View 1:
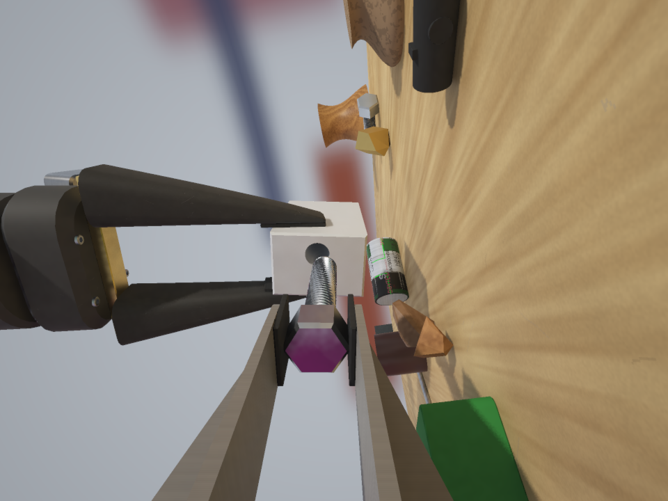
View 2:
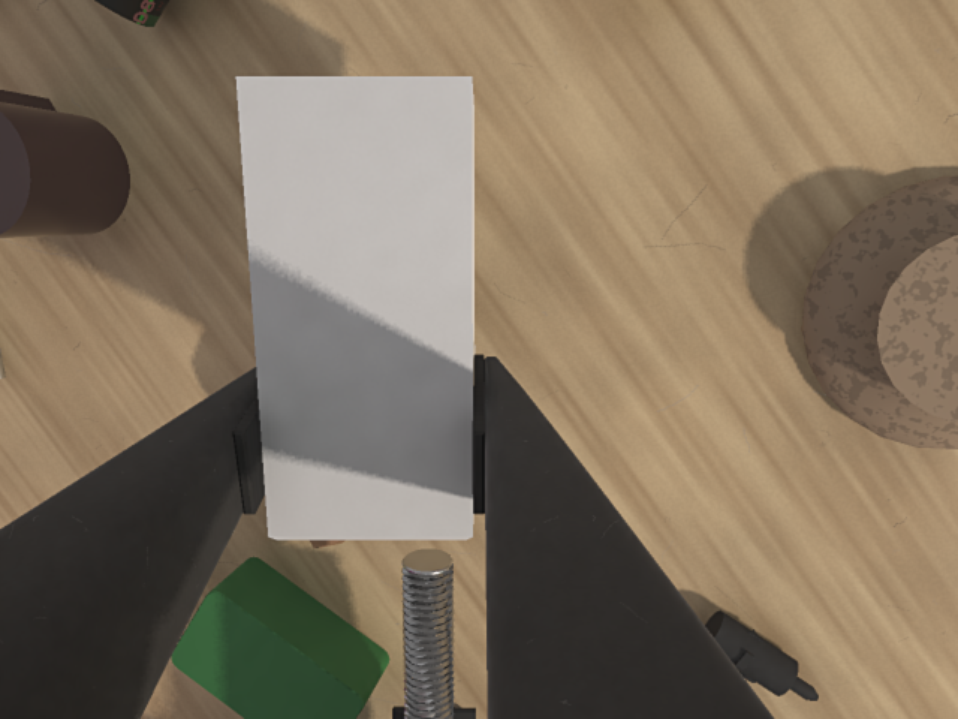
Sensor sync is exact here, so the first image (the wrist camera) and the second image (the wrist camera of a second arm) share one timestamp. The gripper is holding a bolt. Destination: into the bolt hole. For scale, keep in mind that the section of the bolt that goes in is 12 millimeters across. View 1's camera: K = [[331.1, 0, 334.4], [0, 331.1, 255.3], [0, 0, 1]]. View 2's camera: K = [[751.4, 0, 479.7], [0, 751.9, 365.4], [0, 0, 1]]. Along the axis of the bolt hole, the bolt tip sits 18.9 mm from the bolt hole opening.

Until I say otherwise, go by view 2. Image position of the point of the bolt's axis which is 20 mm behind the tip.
x=428, y=639
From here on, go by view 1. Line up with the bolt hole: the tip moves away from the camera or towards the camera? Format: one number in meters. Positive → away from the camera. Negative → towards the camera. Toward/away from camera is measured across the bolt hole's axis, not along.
0.0014
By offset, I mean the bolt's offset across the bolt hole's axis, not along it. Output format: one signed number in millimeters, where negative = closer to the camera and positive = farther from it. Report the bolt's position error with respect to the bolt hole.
-1.4
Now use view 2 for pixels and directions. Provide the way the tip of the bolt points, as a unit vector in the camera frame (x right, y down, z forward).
[0.01, -0.98, -0.22]
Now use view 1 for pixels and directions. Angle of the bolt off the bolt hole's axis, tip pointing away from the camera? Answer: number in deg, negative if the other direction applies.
-0.4
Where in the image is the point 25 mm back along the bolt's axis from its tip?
x=322, y=291
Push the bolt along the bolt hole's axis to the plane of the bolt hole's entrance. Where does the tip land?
x=325, y=253
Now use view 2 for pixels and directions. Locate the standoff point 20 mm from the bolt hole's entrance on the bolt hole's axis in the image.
x=421, y=574
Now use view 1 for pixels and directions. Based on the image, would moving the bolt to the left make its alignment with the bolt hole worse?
No
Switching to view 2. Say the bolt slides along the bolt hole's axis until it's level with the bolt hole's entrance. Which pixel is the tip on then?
x=426, y=480
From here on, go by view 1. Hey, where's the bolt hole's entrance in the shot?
x=317, y=254
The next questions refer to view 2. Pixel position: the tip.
x=427, y=559
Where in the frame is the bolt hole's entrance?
x=420, y=488
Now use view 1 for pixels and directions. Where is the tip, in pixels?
x=324, y=267
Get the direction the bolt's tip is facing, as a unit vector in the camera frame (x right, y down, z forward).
[0.01, -0.37, 0.93]
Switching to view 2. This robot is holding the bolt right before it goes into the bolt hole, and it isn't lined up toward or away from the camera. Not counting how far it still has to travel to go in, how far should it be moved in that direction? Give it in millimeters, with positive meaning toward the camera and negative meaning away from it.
+4.4 mm
